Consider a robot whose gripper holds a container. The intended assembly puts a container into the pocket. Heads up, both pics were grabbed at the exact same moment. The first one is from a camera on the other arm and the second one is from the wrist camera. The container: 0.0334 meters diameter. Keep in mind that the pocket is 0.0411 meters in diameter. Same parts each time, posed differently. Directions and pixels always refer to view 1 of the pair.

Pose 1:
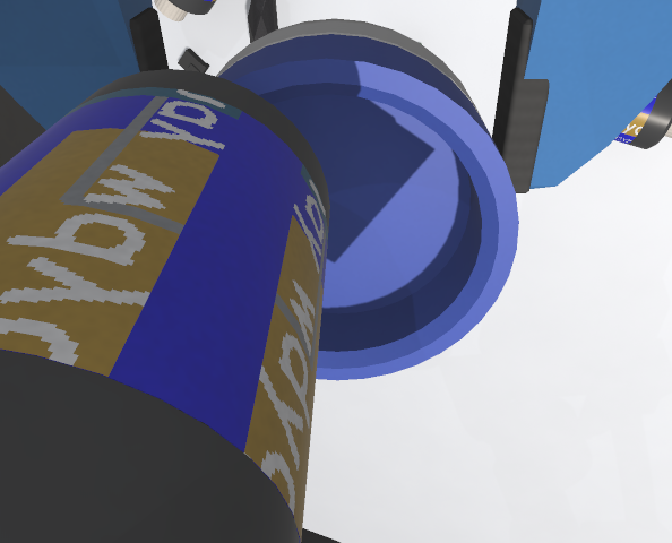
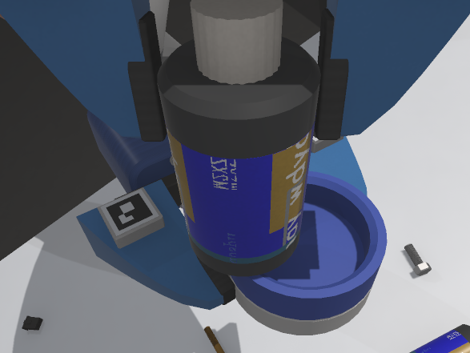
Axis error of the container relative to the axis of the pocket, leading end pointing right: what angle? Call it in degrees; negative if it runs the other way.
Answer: -0.4
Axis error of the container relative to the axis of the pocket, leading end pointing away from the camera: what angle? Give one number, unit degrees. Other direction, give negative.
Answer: -0.7
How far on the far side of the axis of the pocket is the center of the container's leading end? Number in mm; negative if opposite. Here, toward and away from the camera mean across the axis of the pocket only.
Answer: -2
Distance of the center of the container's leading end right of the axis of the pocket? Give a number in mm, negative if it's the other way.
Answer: -18

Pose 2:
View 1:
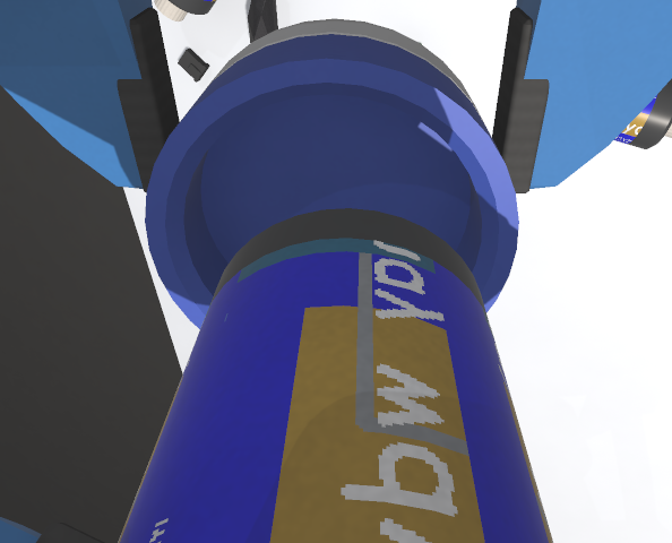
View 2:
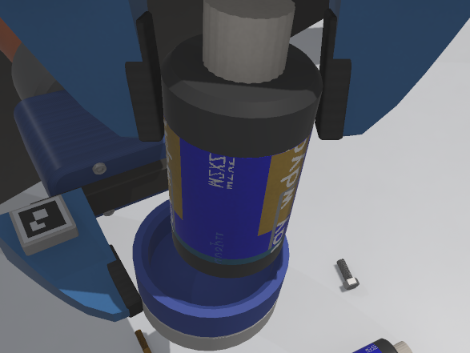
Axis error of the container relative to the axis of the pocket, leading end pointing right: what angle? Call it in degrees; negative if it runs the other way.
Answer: 0.4
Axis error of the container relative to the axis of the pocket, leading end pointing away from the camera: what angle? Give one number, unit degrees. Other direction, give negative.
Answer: 0.7
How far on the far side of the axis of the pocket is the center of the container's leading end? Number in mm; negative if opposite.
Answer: 4
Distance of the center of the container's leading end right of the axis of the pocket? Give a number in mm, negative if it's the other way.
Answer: 3
